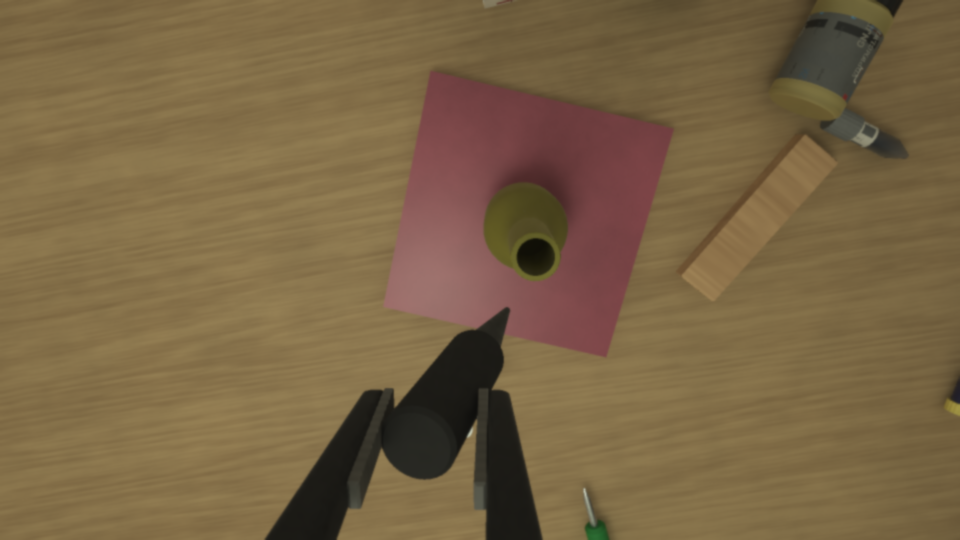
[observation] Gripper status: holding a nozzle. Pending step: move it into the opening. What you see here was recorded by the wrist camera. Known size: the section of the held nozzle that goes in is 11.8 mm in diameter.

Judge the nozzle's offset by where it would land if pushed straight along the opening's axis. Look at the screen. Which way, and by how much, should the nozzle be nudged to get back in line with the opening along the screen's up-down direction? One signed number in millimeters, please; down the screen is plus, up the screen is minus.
-12.0 mm

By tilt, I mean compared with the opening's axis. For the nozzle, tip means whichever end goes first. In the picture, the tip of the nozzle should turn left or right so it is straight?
left

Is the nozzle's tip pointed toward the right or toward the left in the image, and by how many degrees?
Toward the right, 12°

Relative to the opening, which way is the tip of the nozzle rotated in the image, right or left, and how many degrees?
Right, 12 degrees

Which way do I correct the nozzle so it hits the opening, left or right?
right
